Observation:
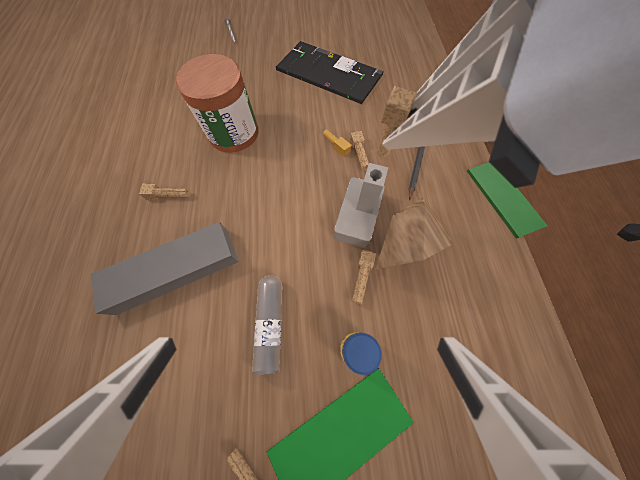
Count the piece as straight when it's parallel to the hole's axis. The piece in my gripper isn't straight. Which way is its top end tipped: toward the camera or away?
Toward the camera.
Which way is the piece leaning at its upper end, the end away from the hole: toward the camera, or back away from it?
Toward the camera
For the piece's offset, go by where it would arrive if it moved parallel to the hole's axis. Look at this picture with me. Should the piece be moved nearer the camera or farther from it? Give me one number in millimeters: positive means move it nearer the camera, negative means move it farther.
+4.5 mm
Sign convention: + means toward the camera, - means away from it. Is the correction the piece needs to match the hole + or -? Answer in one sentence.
The correction is +.
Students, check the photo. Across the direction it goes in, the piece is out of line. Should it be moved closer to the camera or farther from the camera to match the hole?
Closer
